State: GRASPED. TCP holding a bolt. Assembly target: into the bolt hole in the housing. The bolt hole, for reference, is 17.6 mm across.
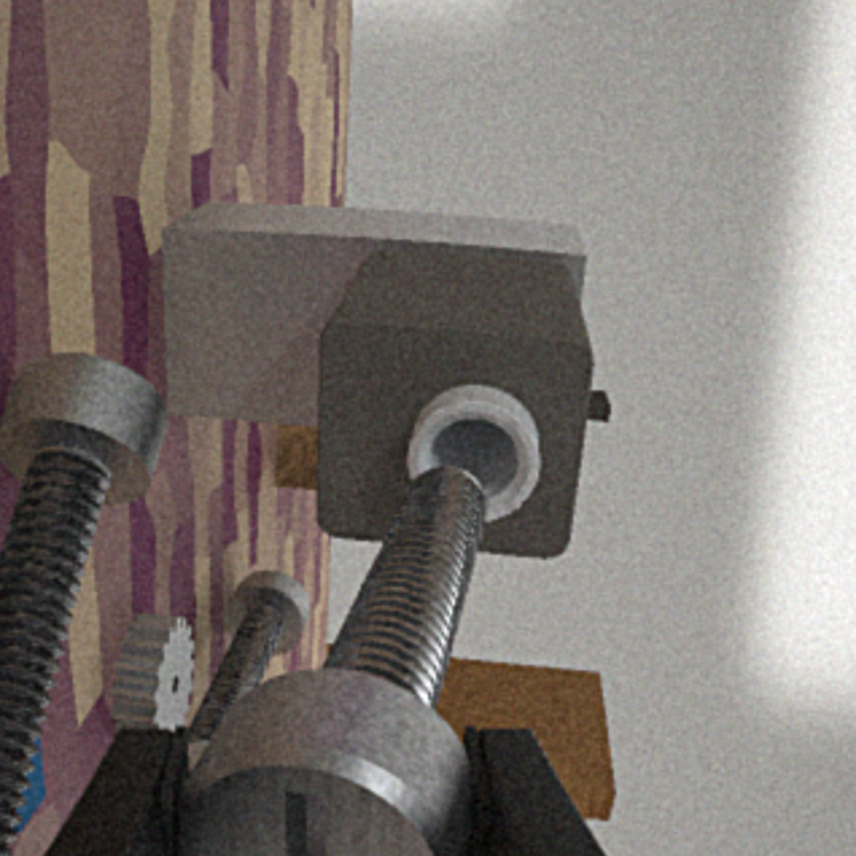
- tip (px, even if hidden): (447, 503)
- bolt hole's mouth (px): (473, 464)
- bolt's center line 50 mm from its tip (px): (402, 623)
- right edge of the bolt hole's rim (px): (518, 469)
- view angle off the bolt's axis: 22°
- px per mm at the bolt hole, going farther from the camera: 4.7
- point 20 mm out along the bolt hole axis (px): (469, 509)
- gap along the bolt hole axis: 7.6 mm
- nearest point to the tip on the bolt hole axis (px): (471, 480)
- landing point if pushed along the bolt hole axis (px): (449, 486)
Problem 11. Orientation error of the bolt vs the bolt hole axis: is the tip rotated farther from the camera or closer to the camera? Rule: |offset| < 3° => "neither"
farther
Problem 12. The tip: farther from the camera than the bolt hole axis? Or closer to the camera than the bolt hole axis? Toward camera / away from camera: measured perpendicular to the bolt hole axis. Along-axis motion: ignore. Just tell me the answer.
farther
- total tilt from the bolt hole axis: 6°
